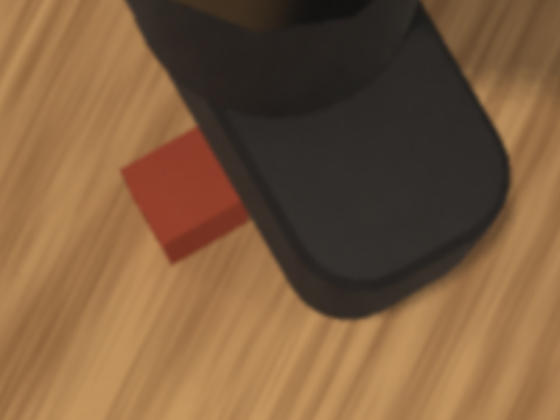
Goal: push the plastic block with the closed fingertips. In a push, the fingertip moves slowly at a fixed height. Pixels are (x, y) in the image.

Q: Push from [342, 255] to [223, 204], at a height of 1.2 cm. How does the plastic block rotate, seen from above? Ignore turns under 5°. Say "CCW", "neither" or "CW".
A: CCW
